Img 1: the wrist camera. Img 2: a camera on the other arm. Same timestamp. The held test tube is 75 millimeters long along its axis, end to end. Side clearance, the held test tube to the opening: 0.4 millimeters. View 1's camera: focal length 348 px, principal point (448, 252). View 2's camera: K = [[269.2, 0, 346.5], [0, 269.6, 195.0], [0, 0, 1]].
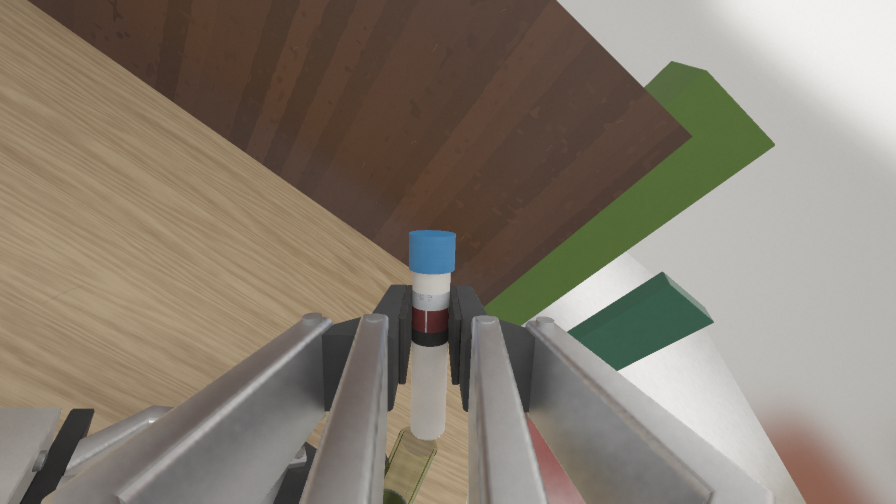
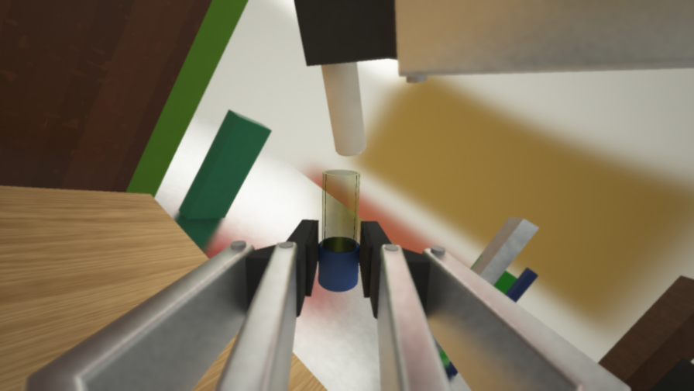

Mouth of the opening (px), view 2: (341, 172)
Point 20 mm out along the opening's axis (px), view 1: (436, 400)
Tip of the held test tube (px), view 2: (351, 150)
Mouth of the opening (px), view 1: (417, 442)
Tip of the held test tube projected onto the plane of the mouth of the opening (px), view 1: (418, 450)
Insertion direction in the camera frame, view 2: [-0.04, 0.97, 0.25]
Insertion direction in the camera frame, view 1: [-0.38, 0.91, 0.18]
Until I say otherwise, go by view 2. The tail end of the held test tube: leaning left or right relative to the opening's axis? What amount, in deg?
10° left
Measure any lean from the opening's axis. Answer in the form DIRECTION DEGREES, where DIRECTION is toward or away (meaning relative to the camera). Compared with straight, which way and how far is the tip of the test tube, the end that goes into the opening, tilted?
away 18
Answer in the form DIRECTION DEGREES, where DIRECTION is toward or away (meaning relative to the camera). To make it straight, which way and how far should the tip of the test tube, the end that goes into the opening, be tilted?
toward 18
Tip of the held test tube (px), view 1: (427, 429)
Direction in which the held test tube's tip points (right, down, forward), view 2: [0.14, 0.84, 0.52]
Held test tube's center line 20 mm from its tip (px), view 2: (344, 102)
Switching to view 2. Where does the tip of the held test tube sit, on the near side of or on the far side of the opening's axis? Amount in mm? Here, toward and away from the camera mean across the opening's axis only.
1.6 mm to the near side
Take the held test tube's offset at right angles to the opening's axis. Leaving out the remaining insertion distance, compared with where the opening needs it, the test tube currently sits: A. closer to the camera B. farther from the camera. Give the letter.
A
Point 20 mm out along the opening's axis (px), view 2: (342, 125)
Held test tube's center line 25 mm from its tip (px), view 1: (429, 369)
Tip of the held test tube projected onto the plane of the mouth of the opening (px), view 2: (350, 173)
